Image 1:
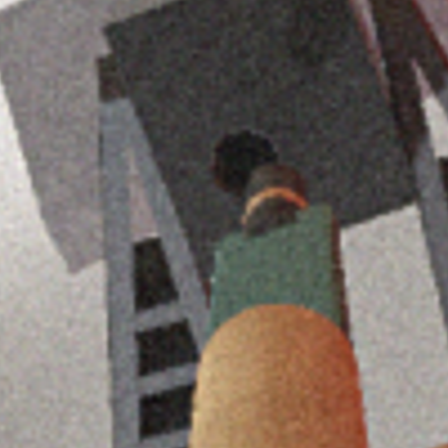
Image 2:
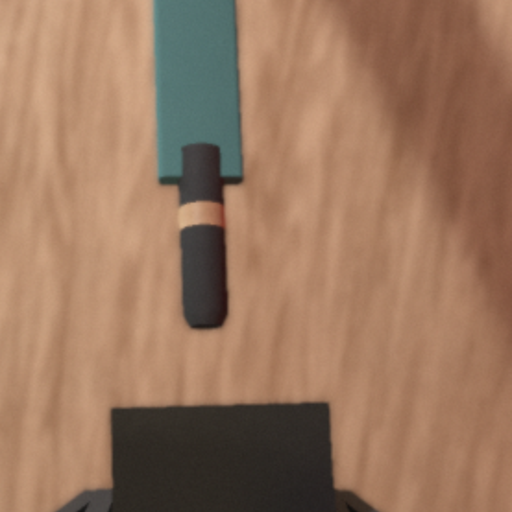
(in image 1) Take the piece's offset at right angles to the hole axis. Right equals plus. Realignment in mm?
-2.6 mm
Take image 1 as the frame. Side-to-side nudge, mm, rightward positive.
-2.6 mm
